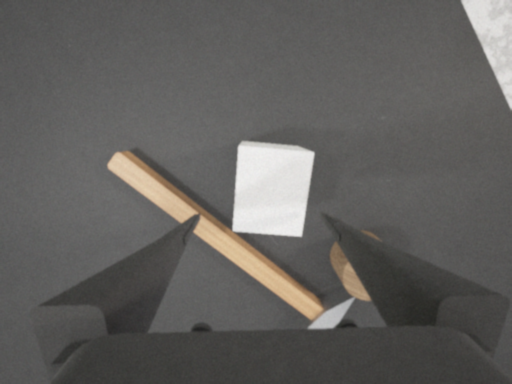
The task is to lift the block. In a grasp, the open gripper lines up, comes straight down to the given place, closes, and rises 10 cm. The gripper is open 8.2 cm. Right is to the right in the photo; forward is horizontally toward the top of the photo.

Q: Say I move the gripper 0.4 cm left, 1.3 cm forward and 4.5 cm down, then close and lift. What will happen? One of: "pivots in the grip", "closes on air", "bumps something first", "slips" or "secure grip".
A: secure grip

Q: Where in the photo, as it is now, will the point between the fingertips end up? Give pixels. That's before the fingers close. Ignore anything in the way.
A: [253, 182]

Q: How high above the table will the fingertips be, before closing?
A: 2.5 cm

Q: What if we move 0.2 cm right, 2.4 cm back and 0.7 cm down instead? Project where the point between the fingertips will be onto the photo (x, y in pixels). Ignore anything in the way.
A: [261, 241]

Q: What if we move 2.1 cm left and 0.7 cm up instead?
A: [227, 218]
